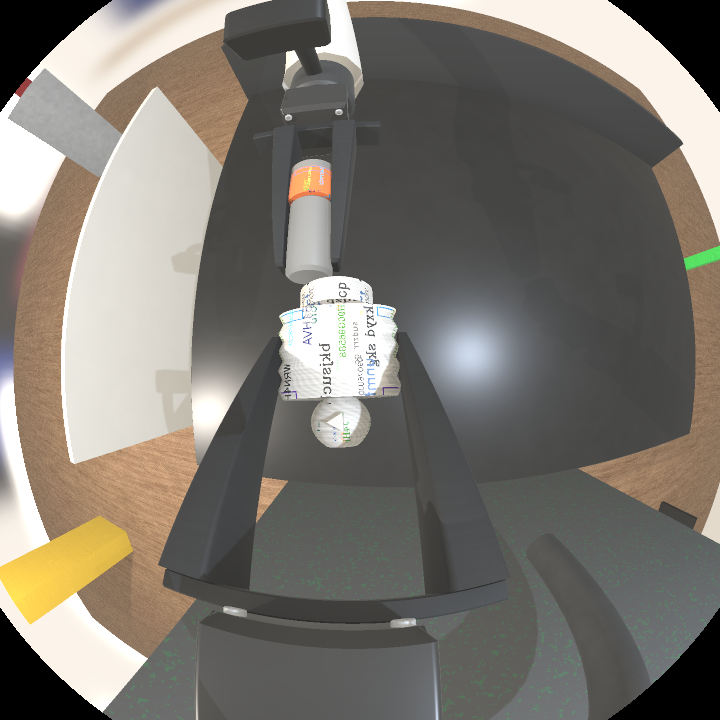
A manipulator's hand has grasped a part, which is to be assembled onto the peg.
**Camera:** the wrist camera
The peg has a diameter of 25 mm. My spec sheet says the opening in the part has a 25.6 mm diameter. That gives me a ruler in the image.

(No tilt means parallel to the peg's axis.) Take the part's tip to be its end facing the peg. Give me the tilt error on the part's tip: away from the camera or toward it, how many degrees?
Away from the camera, 6.9°
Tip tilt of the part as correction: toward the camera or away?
As correction, the tip should be tilted 6.9° toward the camera.
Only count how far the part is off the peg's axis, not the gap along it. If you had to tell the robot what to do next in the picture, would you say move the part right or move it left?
I'd say move it left.
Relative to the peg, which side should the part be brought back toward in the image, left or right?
Left
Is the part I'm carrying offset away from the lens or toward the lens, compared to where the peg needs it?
It's offset toward the lens.
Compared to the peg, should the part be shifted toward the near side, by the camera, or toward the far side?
Toward the far side, 5 mm.
